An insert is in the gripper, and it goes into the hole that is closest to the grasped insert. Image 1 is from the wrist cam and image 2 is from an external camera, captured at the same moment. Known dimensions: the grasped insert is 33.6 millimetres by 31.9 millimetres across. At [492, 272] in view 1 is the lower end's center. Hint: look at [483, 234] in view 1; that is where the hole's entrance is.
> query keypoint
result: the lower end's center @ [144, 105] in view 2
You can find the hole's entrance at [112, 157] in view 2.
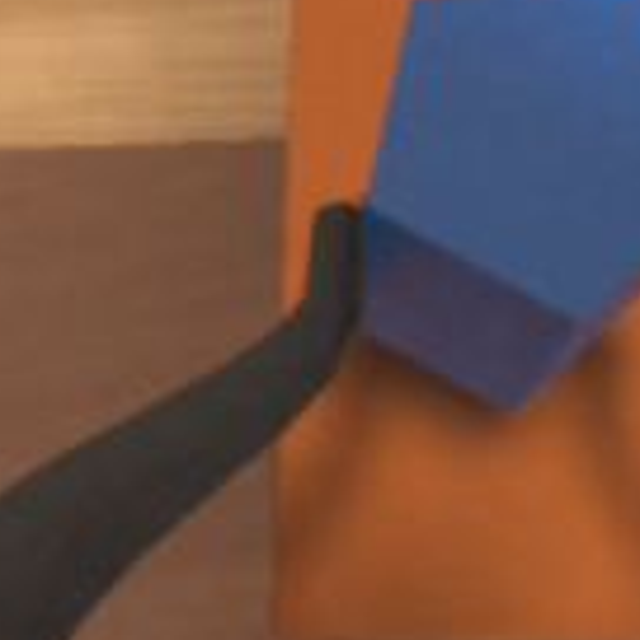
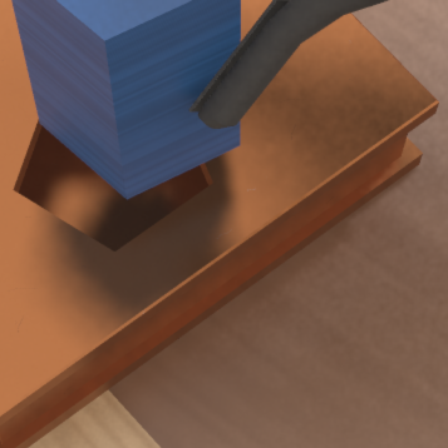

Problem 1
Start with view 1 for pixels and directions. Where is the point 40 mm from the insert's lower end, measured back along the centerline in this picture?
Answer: [538, 152]
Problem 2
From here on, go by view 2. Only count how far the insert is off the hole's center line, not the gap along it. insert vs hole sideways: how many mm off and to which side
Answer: 5.7 mm, right
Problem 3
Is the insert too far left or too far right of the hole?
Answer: right
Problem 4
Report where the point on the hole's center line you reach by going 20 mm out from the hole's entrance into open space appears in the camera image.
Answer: [108, 95]
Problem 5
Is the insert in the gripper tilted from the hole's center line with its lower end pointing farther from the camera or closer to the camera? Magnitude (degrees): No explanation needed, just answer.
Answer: 0°
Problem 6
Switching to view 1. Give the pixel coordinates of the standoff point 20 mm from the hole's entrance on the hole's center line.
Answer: [495, 187]
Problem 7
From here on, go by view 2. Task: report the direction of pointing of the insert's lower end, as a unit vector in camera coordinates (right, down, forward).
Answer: [0.07, 0.36, 0.93]
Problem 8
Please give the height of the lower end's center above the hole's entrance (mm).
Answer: 8.8 mm
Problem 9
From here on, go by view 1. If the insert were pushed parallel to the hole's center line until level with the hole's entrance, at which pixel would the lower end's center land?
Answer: [487, 289]
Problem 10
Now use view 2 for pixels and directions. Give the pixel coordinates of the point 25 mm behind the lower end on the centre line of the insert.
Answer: [135, 19]
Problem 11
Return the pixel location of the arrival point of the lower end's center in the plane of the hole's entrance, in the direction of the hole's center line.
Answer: [144, 132]
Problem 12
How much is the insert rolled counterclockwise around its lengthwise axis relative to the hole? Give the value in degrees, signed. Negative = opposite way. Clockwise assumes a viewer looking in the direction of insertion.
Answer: -11
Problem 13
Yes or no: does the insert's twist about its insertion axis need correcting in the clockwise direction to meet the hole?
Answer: No
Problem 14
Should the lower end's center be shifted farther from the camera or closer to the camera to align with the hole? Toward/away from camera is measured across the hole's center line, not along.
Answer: closer
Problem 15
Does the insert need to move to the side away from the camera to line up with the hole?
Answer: No
